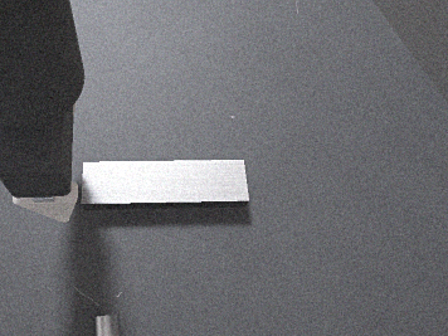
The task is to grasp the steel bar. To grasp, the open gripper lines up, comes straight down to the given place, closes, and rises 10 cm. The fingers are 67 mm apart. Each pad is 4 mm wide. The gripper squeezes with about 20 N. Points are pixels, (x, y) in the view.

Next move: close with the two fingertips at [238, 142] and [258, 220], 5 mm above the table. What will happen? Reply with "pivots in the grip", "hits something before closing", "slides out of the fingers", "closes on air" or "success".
slides out of the fingers
